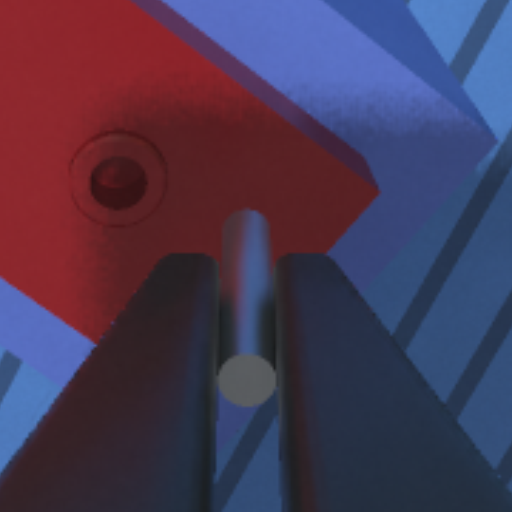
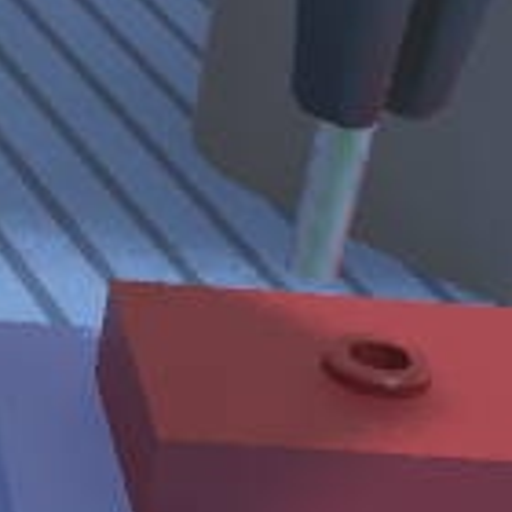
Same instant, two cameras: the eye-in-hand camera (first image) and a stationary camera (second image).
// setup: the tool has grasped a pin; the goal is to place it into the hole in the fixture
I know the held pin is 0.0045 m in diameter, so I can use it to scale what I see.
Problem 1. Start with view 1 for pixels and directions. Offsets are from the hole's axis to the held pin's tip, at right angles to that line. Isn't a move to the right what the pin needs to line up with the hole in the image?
No

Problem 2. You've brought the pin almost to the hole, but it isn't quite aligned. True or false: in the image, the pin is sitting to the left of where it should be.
False

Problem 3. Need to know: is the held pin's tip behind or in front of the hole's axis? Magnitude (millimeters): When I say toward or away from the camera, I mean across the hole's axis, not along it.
3 mm behind

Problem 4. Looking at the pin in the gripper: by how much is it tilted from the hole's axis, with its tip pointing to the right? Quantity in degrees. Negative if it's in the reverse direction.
6
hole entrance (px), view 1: [118, 183]
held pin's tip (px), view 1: [246, 232]
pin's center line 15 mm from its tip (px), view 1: [246, 303]
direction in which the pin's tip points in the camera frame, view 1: [0.02, -0.29, 0.96]
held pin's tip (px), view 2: [310, 270]
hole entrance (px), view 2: [380, 355]
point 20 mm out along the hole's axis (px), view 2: [420, 145]
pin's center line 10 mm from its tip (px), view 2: [338, 159]
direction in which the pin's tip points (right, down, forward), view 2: [-0.22, 0.94, 0.27]
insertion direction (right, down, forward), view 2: [-0.15, 0.93, 0.34]
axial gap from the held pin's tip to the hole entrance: 11 mm
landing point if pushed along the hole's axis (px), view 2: [290, 383]
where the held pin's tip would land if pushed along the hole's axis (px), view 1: [235, 188]
